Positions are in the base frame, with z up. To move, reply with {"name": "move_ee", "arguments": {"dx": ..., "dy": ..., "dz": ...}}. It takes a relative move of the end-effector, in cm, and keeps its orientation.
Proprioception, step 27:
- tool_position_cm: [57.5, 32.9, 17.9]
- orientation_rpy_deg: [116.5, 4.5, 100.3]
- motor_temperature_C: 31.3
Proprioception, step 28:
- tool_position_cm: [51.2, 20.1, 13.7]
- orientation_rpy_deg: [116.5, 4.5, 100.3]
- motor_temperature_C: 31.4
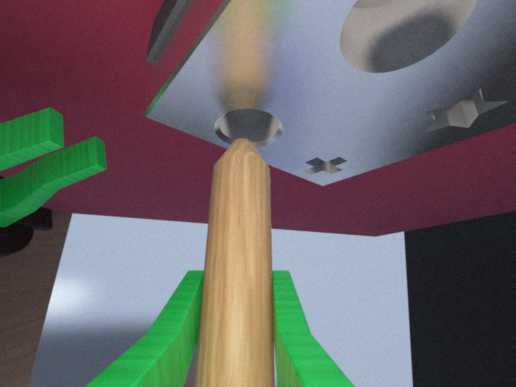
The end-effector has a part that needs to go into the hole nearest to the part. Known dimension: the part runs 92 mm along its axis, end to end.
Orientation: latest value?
[116.5, 4.5, 100.3]
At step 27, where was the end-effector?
[57.5, 32.9, 17.9]
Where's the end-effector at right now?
[51.2, 20.1, 13.7]
